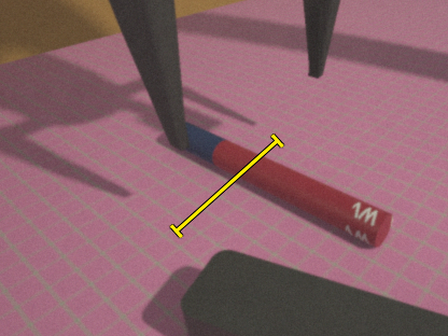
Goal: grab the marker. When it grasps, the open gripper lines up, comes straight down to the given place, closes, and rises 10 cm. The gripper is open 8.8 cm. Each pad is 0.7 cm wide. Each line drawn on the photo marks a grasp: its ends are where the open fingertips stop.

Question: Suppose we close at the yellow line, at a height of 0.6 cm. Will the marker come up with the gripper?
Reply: Yes
